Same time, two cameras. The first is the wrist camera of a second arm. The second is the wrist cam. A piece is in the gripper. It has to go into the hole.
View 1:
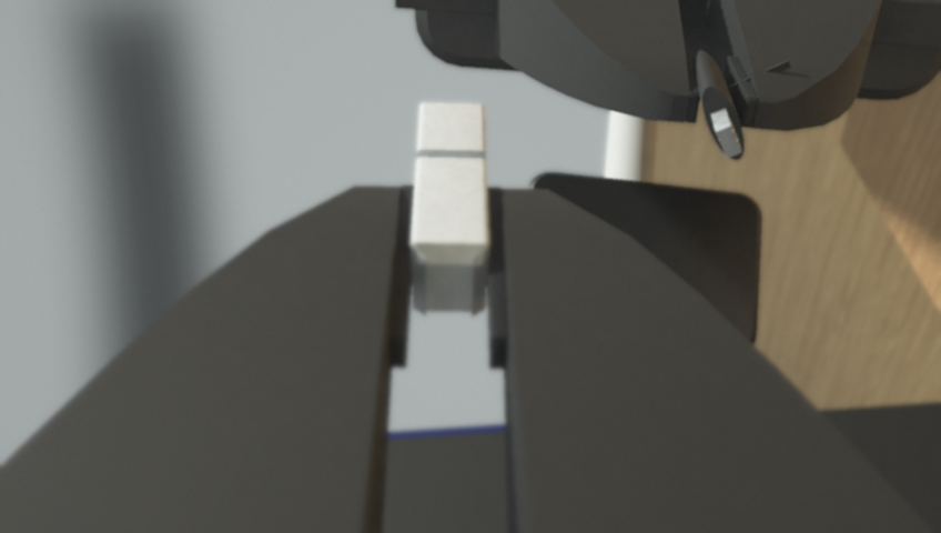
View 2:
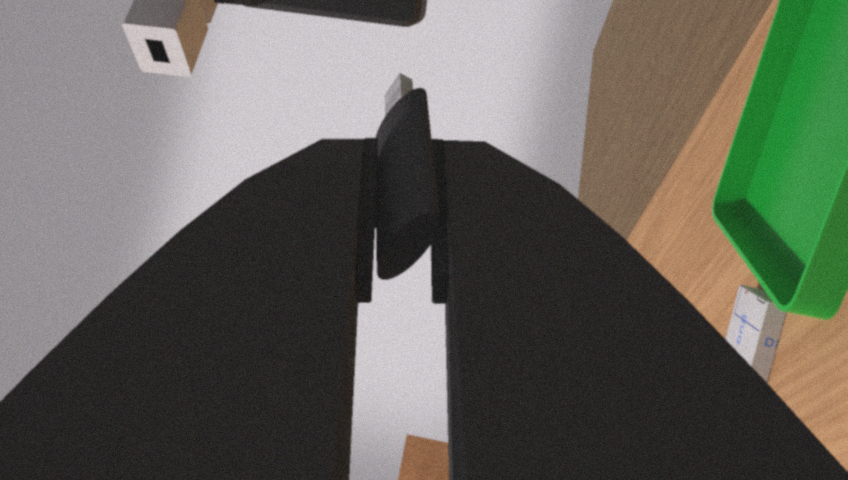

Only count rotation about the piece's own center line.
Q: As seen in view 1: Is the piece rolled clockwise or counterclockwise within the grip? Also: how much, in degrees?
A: counterclockwise, 30.8 deg
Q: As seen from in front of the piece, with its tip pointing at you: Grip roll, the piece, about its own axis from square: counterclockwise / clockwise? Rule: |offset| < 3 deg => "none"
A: counterclockwise
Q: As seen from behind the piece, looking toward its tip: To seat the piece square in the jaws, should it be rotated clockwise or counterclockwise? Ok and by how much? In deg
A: counterclockwise, 30.8 deg
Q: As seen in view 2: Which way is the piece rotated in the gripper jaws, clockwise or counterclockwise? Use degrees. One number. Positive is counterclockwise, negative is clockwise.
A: -30.8
